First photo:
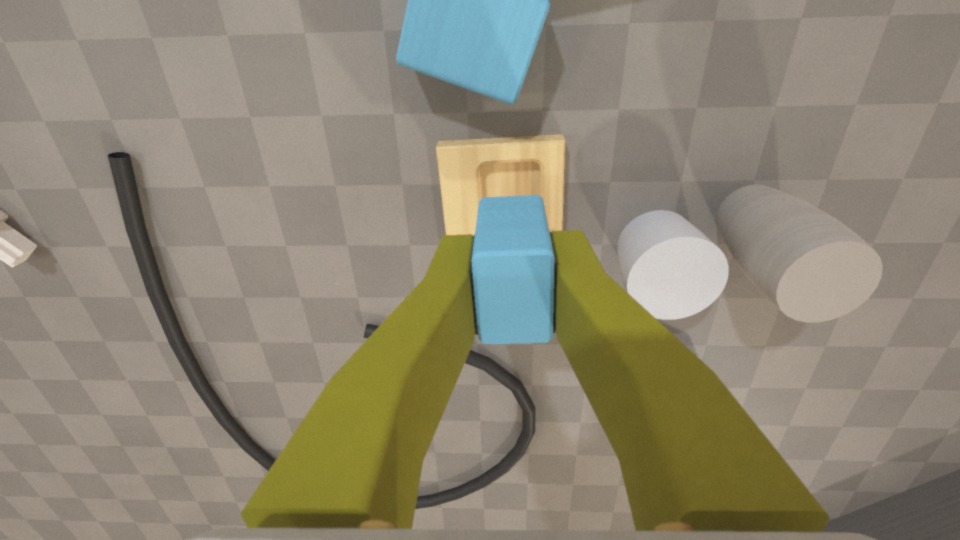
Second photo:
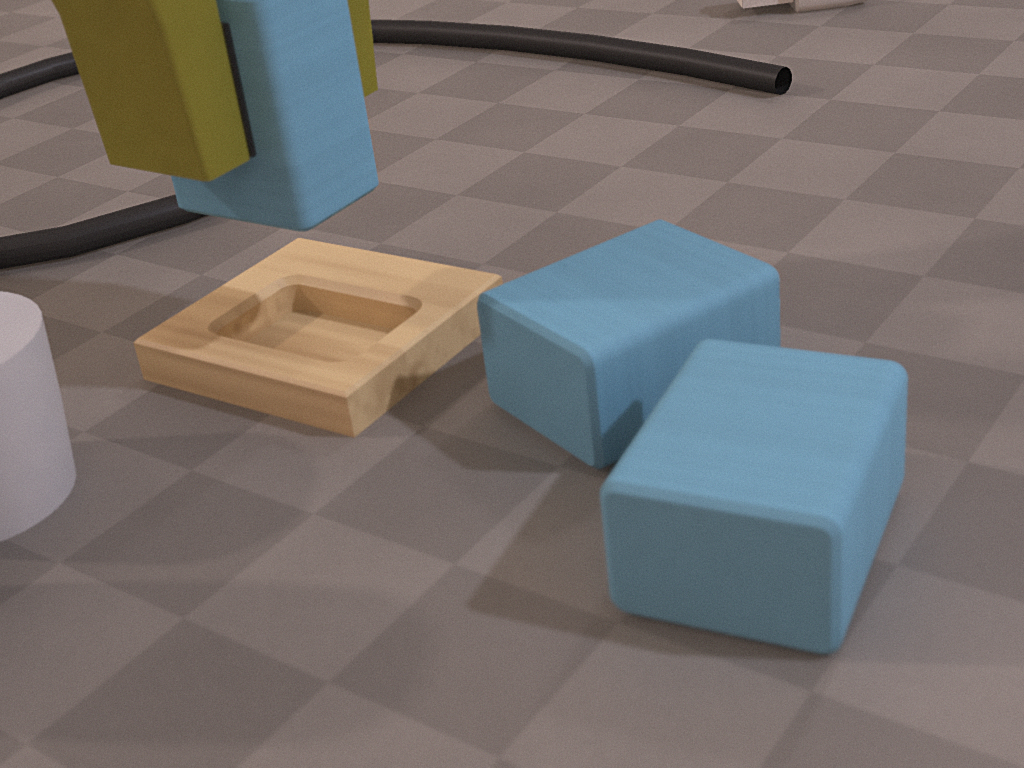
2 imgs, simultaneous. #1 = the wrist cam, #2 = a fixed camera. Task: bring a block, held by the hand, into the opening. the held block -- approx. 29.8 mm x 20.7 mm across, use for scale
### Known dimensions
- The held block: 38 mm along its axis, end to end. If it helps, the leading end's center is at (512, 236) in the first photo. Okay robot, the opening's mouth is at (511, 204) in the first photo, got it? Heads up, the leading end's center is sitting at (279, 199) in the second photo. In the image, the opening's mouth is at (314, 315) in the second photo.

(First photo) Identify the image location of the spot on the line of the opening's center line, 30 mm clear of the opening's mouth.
(512, 240)
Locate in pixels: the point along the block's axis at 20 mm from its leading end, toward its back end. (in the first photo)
(513, 267)
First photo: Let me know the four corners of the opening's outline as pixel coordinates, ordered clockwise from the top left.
(479, 165), (540, 161), (540, 240), (484, 242)
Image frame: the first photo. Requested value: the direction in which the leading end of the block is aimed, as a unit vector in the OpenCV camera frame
[0.05, -0.51, 0.86]
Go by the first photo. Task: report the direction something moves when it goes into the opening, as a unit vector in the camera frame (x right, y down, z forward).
[0.05, -0.51, 0.86]
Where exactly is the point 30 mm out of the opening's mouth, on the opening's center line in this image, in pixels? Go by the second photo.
(281, 155)
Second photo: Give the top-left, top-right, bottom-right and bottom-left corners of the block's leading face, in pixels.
(182, 210), (255, 169), (377, 188), (306, 232)
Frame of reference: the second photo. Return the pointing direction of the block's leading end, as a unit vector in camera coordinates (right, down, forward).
[0.11, 0.86, 0.50]
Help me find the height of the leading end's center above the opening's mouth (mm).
21.8
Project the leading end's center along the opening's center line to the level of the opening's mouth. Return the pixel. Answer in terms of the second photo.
(303, 312)
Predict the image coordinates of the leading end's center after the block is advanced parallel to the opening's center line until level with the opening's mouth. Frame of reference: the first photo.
(511, 210)
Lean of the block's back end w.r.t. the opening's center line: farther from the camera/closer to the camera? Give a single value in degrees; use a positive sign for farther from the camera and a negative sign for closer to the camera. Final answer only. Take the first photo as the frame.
0
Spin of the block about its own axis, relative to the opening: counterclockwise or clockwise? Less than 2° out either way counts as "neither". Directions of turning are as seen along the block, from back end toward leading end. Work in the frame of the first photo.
neither
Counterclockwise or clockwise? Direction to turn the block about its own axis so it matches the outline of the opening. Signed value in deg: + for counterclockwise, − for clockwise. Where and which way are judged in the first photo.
0
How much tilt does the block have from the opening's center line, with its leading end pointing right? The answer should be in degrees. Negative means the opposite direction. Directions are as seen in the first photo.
0
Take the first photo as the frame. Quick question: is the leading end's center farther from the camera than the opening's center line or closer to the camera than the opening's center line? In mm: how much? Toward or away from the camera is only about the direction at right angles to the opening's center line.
2.7 mm farther
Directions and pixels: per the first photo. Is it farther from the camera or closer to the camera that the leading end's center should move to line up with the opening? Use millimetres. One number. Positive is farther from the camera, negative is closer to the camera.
-2.7
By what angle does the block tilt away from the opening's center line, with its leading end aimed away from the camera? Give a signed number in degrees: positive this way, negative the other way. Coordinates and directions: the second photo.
0
